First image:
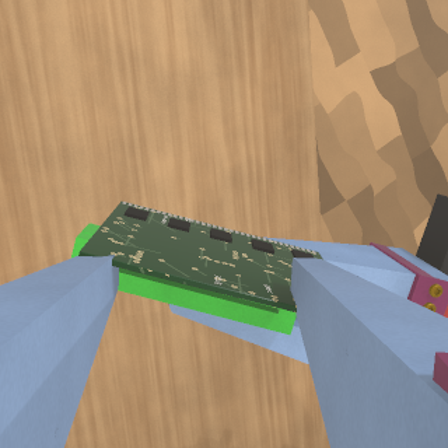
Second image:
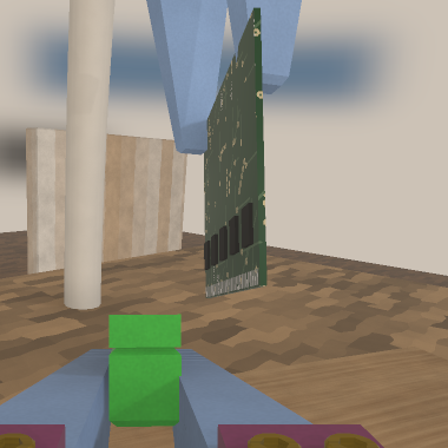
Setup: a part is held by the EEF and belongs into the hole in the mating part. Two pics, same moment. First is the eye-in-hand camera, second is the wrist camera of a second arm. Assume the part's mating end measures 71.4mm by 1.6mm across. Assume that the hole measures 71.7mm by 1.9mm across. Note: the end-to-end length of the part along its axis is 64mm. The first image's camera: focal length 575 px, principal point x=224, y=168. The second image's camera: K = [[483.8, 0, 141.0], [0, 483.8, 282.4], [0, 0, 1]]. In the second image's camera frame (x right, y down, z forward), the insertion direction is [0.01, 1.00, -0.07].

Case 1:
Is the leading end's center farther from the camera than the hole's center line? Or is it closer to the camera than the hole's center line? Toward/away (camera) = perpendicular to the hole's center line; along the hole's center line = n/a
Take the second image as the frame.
Closer

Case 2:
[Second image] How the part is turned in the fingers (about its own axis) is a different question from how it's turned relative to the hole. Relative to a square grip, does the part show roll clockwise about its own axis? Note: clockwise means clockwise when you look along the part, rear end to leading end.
Yes

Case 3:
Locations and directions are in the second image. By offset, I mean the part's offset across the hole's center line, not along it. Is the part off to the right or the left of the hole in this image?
The right

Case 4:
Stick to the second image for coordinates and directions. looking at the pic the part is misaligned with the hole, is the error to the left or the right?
to the right
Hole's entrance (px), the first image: x=185, y=286
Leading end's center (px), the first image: x=220, y=228
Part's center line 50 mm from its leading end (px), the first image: x=222, y=273
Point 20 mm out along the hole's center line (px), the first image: x=182, y=307
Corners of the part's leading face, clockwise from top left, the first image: x=125, y=201, x=314, y=250, x=313, y=255, x=124, y=206
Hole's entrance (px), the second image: x=140, y=315
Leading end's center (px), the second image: x=228, y=293
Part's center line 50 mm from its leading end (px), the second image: x=225, y=127
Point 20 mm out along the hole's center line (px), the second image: x=140, y=249
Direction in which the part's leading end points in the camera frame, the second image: [0.01, 1.00, -0.07]
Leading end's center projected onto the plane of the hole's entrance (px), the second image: x=229, y=314
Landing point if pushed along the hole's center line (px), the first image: x=220, y=224
